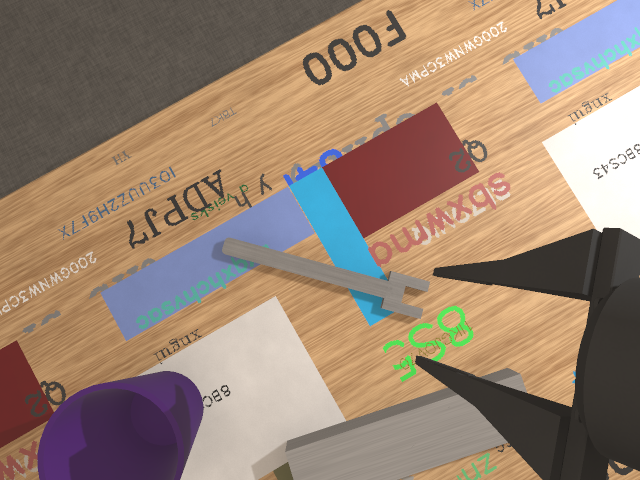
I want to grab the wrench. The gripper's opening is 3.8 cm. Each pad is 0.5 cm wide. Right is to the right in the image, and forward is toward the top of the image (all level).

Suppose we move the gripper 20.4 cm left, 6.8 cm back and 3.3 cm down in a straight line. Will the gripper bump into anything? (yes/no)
no
